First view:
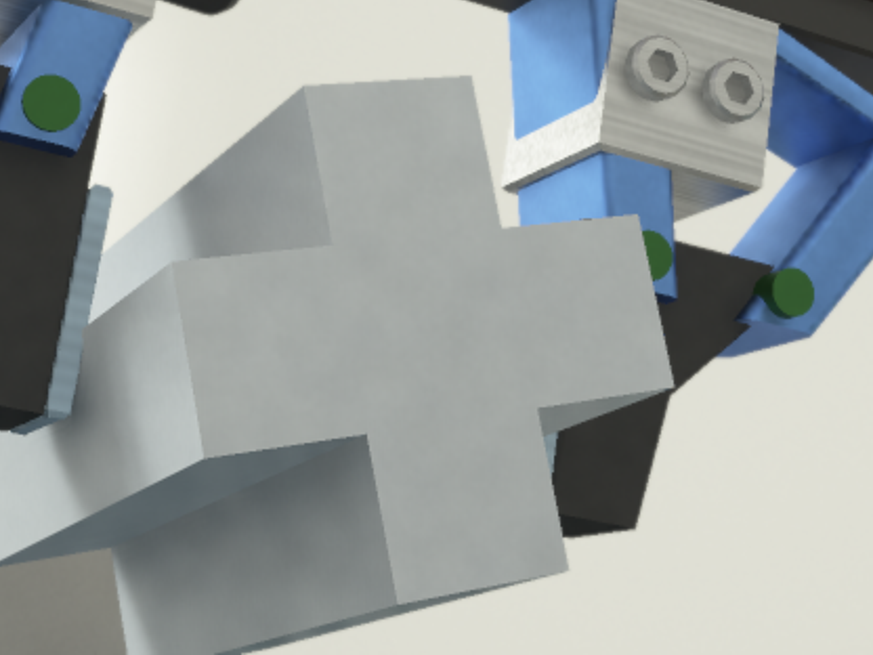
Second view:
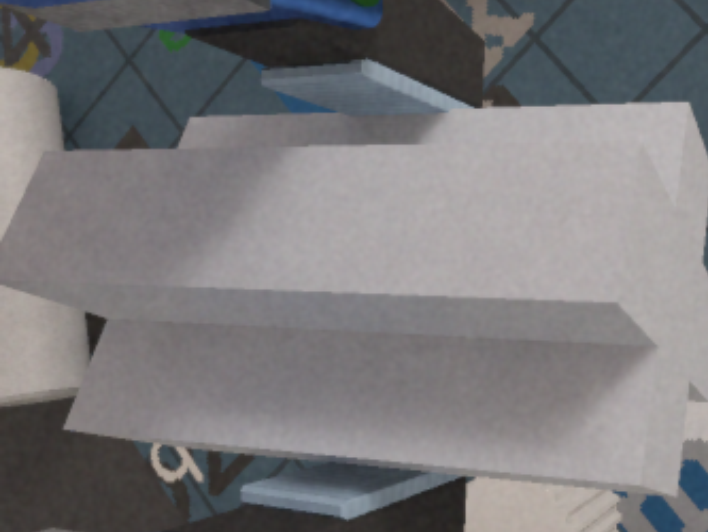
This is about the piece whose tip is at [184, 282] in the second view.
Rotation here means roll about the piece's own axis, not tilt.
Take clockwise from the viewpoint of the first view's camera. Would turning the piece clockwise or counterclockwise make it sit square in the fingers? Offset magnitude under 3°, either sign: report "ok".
clockwise
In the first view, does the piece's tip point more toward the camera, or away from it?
toward
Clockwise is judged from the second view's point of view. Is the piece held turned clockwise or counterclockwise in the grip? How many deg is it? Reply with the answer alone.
18.8° clockwise
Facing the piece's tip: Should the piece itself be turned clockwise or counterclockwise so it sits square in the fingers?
clockwise
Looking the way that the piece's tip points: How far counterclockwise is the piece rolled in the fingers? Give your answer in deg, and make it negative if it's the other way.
-18.8
